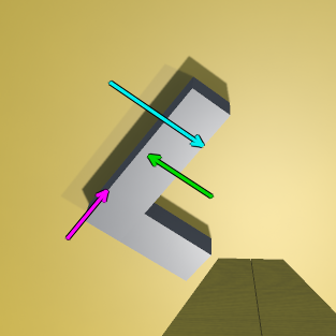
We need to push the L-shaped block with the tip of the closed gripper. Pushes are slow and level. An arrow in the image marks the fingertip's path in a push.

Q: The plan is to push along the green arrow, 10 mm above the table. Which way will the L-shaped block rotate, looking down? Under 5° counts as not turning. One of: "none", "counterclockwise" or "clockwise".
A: counterclockwise
